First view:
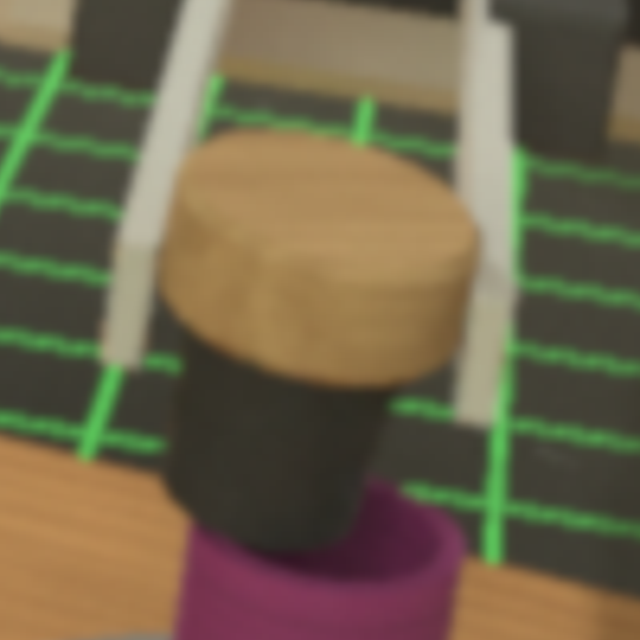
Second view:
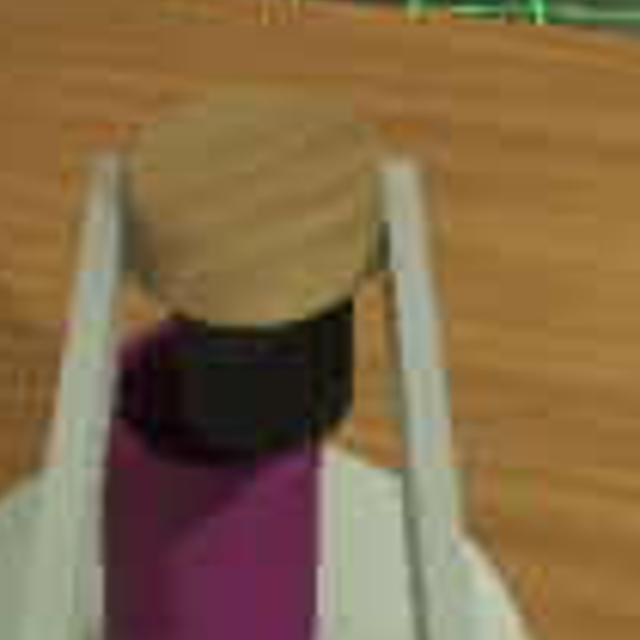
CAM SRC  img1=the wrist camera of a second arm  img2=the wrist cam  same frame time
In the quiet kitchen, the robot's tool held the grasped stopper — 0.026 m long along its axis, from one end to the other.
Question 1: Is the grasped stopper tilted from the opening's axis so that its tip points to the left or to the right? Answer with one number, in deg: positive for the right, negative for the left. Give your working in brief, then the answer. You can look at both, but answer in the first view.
Tip at [257, 495]
20 mm back along its center line: [316, 264]
If it were straight, that would be at [293, 252]
The difference has a component of 24.5 px to the right
At about 13.17 px/mm, that's 24.5 / 13.17 = 1.9 mm
Its top leans asin(1.9 / 20) = 5° that way, so its tip points to the left
So: -5
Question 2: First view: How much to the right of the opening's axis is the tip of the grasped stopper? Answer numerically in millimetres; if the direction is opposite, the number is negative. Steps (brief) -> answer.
Tip at [257, 495], opening at [327, 527]
Gap along the axis ≈ 1.0 mm
Pushed straight in, it lands at [255, 507]
Its miss has a component of 74.7 px to the left
Scale that way ≈ 12.99 px/mm
Offset = 74.7 / 12.99 = 5.8 mm
So: -5.8
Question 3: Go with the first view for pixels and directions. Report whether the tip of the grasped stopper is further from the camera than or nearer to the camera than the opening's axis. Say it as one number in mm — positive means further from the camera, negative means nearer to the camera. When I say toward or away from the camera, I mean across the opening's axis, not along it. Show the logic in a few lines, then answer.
The first view: tip at [257, 495], opening at [327, 527]
The second view: tip at [271, 395], opening at [211, 392]
Let g be the gap along the axis, d the offset away from the first view's camera, and s the offset to the right in the first view
s ≈ -5.7 mm
In the first view it looks 1.5 mm out along the axis: 0.9 g + 0.43 d + 0.01 s = 1.5
In the second view it looks -0.4 mm out along the axis: 0.73 g - 0.68 d + 0.03 s = -0.4
Solving: g = 1.0 mm, d = 1.5 mm
So: 1.5
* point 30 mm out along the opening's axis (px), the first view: [384, 159]
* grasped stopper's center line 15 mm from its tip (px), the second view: [259, 257]
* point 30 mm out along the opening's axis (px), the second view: [212, 121]
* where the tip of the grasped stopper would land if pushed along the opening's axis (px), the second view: [271, 404]
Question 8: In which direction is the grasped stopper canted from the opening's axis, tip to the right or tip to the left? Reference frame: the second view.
right
